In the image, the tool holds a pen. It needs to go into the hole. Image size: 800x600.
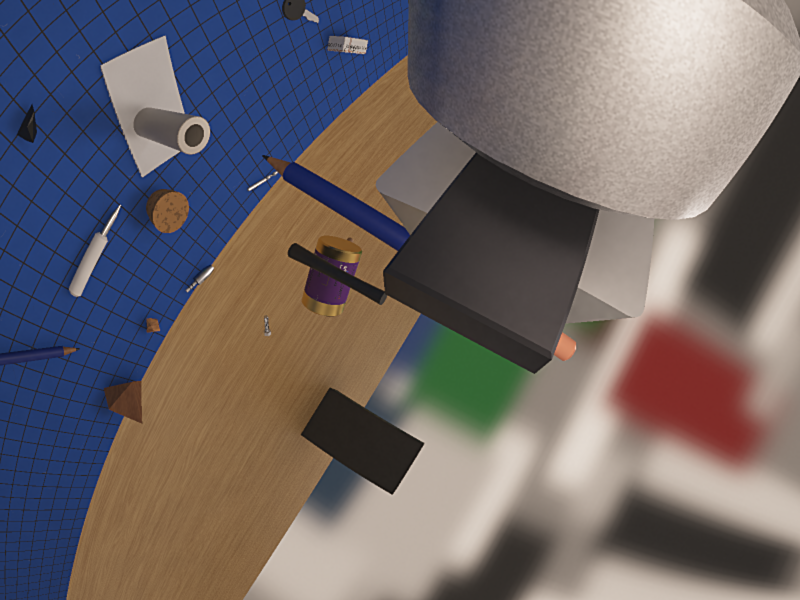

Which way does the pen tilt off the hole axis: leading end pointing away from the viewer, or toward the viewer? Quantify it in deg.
toward, 8°
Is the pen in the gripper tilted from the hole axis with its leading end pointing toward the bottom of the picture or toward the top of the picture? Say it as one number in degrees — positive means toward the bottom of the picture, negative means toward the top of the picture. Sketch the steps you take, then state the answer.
Leading end at [262, 155]
50 mm back along its center line: [354, 210]
If it were straight, that would be at [355, 188]
The difference has a component of 20.8 px toward the bottom of the picture
At about 2.79 px/mm, that's 20.8 / 2.79 = 7.5 mm
Its rear end leans asin(7.5 / 50) = 9° that way, so its leading end points toward the top of the picture
=> -9
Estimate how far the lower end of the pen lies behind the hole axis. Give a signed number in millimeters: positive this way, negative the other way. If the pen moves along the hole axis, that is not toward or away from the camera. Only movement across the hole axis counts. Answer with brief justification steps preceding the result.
Leading end at [262, 155], hole at [194, 135]
Gap along the axis ≈ 67.3 mm
Pushed straight in, it lands at [189, 133]
Its miss has a component of 5.4 px toward the viewer
Scale that way ≈ 1.43 px/mm
Offset = 5.4 / 1.43 = 3.8 mm
=> -3.8
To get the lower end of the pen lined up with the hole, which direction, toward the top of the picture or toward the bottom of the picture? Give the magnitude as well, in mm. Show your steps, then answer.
Leading end at [262, 155], hole at [194, 135]
Gap along the axis ≈ 67.3 mm
Pushed straight in, it lands at [189, 133]
Its miss has a component of 1.1 px toward the top of the picture
Scale that way ≈ 1.81 px/mm
Offset = 1.1 / 1.81 = 0.6 mm
=> down, 0.6 mm
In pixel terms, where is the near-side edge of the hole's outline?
[185, 132]
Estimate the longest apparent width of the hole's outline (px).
24 px
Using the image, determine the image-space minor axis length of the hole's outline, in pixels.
19 px
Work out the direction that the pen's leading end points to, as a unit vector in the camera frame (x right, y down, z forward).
[-0.83, -0.55, 0.09]
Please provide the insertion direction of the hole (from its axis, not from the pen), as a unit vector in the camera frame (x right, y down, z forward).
[-0.86, -0.44, 0.26]
